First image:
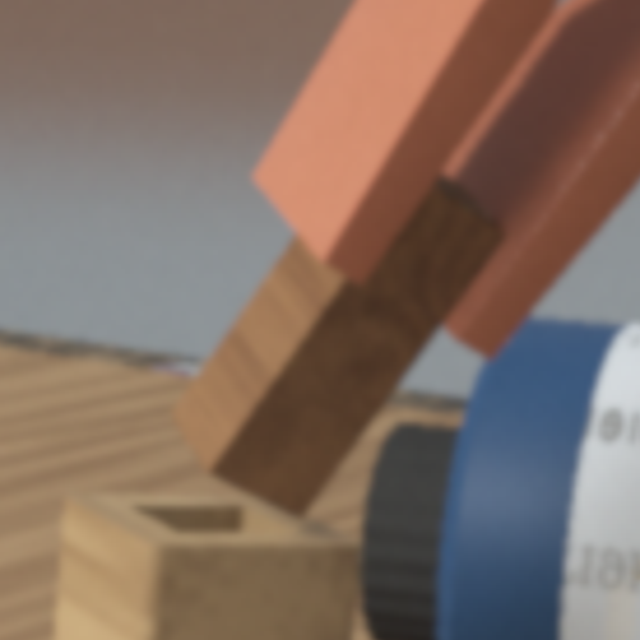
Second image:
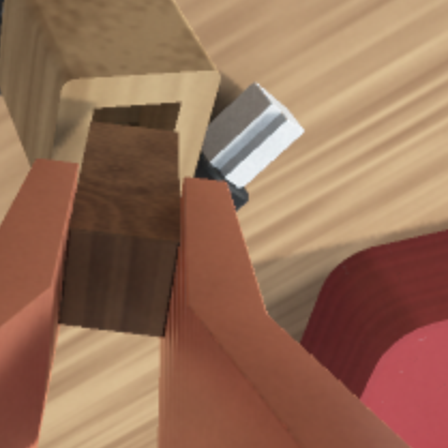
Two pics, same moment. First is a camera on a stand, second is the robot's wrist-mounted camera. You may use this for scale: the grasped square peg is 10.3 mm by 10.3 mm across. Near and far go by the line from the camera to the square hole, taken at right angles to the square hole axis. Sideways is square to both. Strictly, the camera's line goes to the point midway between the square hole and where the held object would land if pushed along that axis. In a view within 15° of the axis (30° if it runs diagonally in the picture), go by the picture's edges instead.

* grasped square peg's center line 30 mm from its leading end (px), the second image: (117, 283)
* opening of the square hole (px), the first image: (212, 519)
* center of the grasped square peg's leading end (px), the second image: (129, 167)
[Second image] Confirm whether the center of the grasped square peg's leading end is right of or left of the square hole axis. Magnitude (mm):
left, 1.4 mm
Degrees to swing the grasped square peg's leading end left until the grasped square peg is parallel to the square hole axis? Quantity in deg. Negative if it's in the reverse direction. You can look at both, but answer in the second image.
11
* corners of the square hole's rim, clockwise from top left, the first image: (126, 505), (244, 506), (300, 534), (179, 533)
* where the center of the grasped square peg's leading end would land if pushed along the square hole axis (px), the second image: (117, 143)
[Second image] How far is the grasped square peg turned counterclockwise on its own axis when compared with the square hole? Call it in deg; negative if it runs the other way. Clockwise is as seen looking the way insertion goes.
0
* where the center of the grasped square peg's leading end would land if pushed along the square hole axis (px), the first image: (230, 519)
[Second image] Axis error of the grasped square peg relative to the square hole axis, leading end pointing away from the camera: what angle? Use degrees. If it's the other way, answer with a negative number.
28
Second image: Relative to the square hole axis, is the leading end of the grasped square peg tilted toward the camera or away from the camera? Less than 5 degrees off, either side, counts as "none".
away
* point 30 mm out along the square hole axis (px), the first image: (244, 164)
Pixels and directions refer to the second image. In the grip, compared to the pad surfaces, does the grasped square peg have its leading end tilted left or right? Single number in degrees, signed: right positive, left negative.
0
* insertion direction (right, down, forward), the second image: [-0.29, -0.73, 0.62]
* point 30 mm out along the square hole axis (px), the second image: (220, 324)
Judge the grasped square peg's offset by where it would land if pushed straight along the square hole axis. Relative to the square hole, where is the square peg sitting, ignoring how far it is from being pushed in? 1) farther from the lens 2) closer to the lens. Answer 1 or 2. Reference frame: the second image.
2
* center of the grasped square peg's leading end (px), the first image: (235, 468)
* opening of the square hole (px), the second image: (130, 142)
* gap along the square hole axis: 4.5 mm
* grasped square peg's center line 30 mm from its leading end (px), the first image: (437, 182)
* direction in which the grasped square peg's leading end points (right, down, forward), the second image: [0.07, -0.48, 0.88]
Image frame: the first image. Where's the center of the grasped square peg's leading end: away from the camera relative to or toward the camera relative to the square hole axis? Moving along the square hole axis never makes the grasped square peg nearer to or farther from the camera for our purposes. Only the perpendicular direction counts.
away
